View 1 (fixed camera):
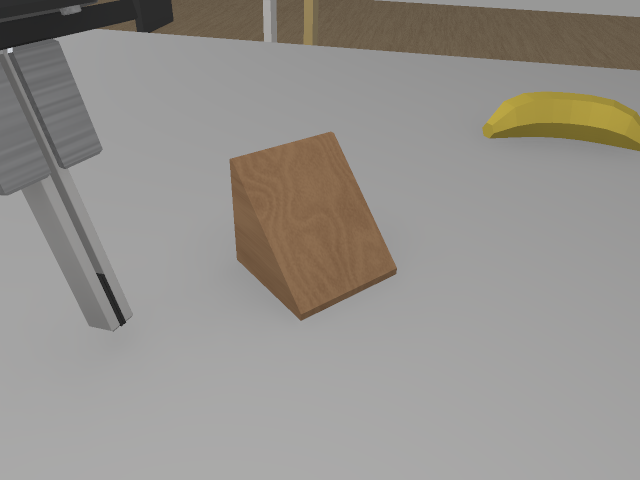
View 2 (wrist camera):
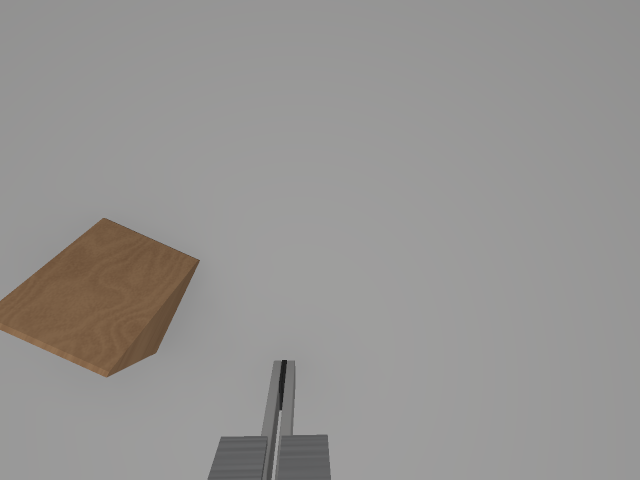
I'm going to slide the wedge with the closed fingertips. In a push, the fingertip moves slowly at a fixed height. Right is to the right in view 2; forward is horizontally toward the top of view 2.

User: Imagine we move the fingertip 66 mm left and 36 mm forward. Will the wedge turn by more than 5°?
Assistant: Yes

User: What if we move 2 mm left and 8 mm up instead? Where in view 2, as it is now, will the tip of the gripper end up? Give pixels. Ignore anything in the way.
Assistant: (279, 377)
